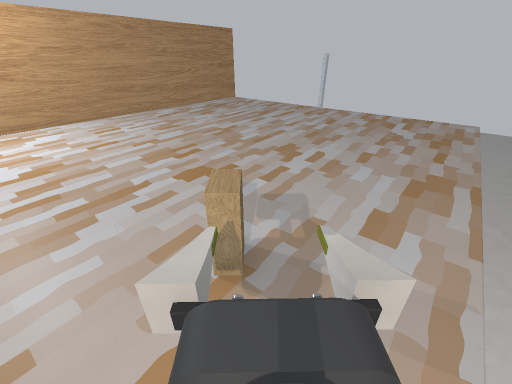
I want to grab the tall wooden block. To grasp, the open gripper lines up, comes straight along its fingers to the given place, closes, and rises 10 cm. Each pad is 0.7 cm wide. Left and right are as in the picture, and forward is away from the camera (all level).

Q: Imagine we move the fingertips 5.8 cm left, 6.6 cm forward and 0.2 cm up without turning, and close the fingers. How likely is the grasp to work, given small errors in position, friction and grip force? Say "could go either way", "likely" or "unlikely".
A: could go either way

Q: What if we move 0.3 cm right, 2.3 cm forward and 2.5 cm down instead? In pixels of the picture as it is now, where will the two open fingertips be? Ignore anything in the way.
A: [226, 236] and [310, 235]

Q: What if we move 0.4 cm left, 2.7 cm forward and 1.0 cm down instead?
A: [218, 218] and [303, 217]

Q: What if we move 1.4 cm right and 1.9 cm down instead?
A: [238, 250] and [332, 249]

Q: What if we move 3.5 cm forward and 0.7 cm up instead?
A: [222, 195] and [308, 194]

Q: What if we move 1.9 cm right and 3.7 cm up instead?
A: [242, 183] and [354, 182]

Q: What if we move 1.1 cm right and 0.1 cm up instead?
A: [233, 229] and [333, 227]

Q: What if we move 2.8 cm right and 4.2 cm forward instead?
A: [257, 198] and [339, 197]

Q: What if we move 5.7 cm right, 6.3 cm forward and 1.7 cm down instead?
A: [287, 202] and [359, 201]
